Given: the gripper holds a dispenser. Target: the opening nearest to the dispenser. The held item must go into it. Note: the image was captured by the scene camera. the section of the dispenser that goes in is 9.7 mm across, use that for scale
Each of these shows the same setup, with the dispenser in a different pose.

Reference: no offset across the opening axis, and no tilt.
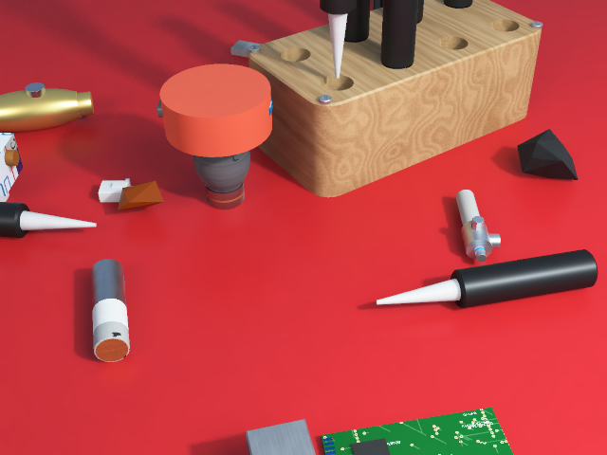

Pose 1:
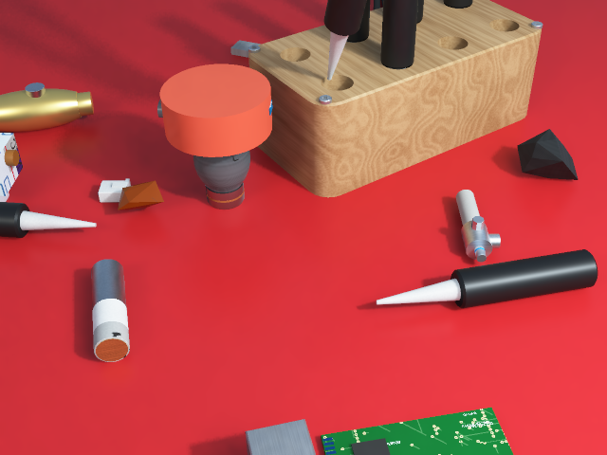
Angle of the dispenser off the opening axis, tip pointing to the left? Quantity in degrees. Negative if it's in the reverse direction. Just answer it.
9
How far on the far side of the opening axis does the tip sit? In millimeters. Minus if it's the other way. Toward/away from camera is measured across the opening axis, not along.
1.9
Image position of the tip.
(329, 78)

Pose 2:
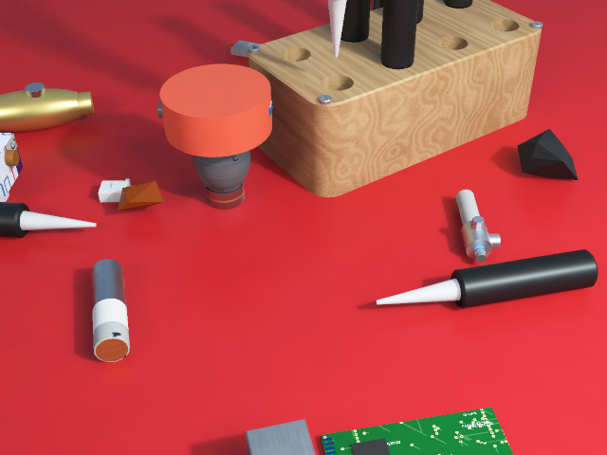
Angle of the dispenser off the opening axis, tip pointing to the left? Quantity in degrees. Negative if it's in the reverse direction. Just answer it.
1
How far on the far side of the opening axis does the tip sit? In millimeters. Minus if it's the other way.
-2.3
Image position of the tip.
(335, 56)

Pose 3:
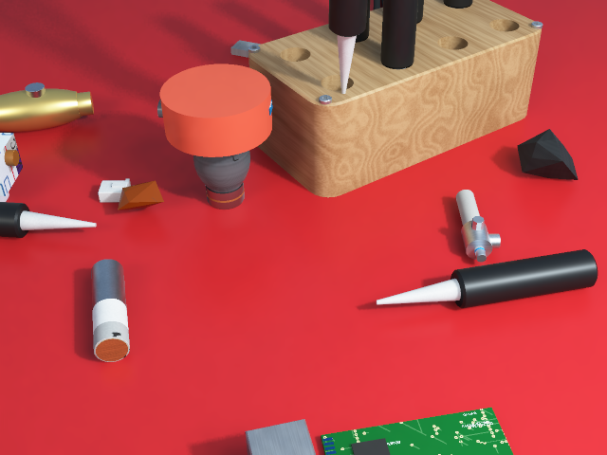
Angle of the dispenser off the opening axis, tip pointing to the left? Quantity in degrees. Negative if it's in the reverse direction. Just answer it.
2
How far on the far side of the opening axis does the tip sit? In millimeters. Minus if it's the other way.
-10.6
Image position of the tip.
(343, 92)

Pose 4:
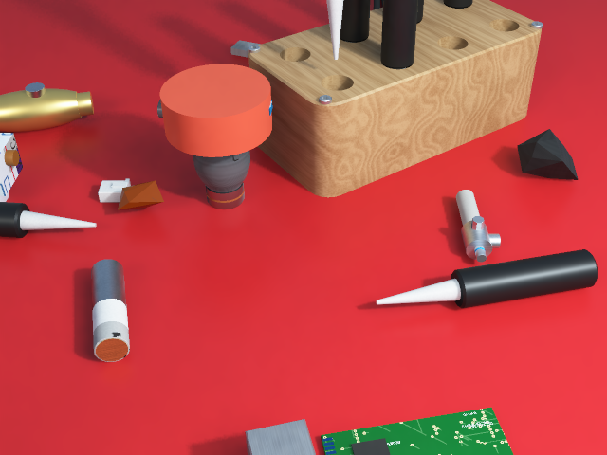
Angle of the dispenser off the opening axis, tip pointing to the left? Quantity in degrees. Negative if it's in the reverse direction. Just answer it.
-1
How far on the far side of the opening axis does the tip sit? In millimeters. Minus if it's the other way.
5.1
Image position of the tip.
(335, 59)

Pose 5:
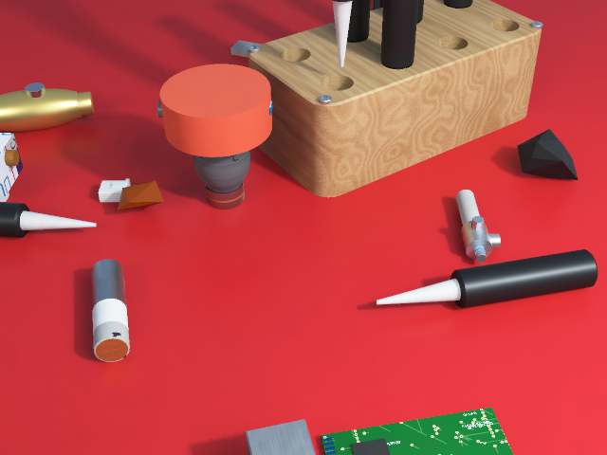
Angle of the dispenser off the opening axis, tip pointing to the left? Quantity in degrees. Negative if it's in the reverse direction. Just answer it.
0
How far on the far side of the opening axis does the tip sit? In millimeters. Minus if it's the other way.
0.5
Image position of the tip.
(341, 66)

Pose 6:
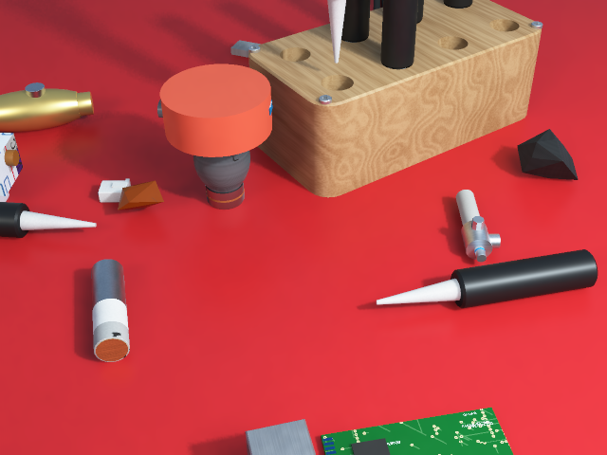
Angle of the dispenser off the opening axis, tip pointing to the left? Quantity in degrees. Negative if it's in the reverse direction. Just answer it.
0
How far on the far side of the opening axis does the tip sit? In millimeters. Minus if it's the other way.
4.7
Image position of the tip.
(336, 62)

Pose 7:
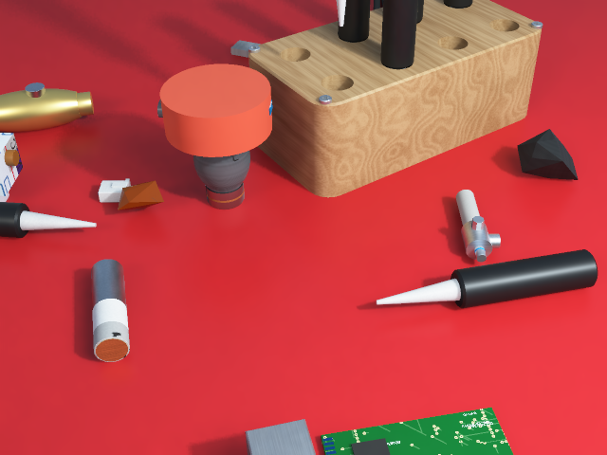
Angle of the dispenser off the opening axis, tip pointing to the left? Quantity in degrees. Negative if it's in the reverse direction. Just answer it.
-1
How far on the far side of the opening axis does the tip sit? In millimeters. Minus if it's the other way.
1.0
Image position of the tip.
(341, 25)
